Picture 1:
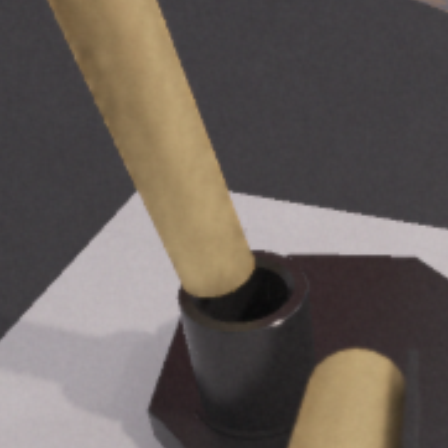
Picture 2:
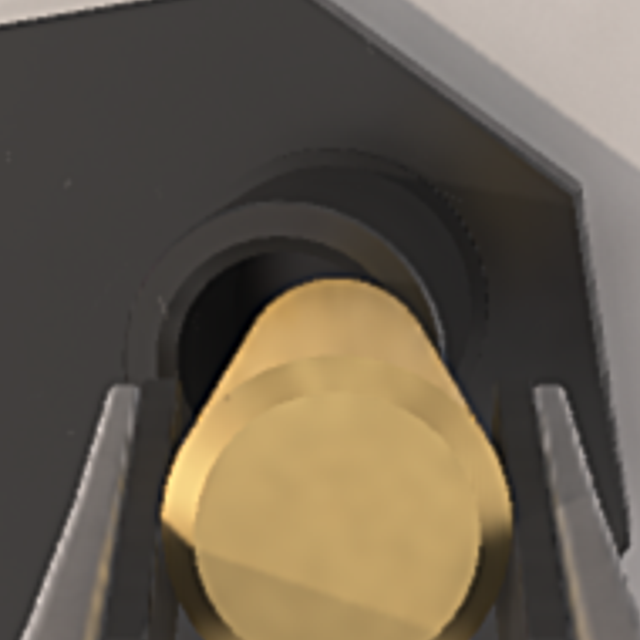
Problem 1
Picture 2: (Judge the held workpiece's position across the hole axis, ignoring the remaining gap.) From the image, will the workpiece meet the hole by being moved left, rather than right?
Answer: Yes
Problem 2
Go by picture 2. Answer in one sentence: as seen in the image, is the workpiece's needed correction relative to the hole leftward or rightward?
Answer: Its needed correction is leftward.
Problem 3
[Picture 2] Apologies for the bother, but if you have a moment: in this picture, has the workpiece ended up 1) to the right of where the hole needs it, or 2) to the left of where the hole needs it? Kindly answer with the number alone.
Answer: 1
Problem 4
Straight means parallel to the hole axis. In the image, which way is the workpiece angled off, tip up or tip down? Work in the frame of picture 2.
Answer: Tip down
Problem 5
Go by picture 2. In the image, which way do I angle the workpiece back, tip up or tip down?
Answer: Tip up
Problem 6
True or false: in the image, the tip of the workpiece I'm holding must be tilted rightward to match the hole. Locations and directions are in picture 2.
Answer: True
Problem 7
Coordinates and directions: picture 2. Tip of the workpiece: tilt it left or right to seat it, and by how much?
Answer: Right by 7°
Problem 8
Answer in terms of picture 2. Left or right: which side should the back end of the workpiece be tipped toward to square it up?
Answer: Left
